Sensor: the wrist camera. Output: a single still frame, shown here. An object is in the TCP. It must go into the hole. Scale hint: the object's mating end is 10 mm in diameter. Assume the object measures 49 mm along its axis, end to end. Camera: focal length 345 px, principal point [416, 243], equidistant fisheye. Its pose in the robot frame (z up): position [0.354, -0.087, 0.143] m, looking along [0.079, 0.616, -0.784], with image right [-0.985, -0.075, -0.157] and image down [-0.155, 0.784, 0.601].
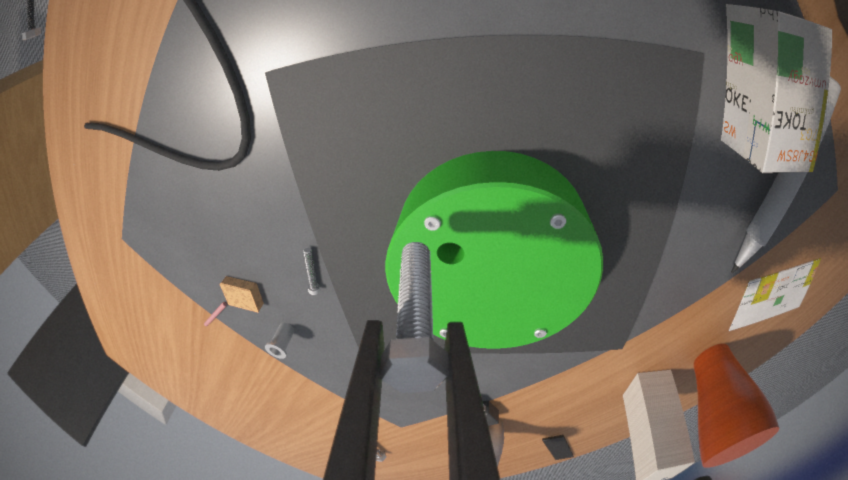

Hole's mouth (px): [450, 253]
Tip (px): [416, 252]
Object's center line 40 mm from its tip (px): [414, 348]
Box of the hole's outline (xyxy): [436, 242, 464, 264]
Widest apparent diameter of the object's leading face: 28 px
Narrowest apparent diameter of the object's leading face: 22 px
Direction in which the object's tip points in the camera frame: [0.01, -0.59, 0.80]
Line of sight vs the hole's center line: 39°
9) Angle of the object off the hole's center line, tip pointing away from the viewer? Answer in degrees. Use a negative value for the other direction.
2
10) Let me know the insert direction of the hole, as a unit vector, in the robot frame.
[0.00, 0.00, -1.00]
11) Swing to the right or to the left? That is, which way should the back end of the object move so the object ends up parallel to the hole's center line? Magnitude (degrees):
Left, 8°
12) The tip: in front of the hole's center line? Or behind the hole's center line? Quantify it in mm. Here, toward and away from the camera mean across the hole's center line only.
In front, 12.4 mm
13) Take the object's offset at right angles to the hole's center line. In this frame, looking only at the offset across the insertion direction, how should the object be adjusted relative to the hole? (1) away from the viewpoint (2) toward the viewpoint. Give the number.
1
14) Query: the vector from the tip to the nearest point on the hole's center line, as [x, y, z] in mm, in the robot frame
[-12.1, 12.8, 0.0]
